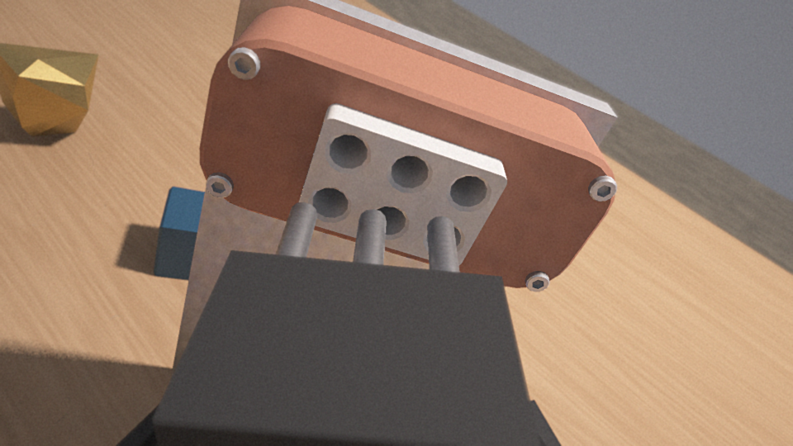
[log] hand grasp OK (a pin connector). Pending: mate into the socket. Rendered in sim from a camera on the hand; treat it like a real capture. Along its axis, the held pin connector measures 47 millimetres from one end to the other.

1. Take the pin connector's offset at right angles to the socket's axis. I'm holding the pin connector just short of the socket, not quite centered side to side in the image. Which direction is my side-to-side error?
Leftward.

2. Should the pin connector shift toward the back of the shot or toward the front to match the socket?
Toward the front

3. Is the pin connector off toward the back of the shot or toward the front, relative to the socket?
Toward the back

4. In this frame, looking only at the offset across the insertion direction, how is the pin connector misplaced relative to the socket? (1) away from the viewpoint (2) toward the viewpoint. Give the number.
1

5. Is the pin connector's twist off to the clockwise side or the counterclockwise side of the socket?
counterclockwise

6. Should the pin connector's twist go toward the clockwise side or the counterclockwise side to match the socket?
clockwise

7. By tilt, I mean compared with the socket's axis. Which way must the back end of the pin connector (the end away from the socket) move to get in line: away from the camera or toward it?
Away from the camera

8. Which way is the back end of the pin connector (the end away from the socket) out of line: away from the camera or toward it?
Toward it
